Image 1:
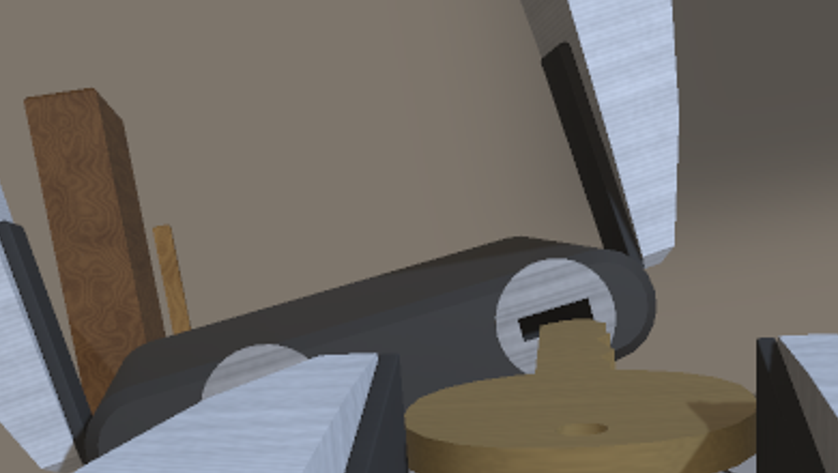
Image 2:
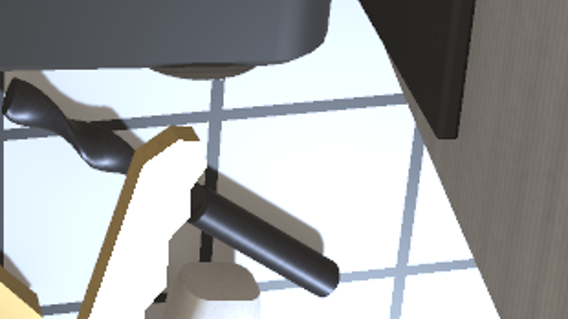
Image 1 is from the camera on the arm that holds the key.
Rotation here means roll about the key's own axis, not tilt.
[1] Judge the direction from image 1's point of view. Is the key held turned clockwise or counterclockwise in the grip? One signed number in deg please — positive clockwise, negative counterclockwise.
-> 0
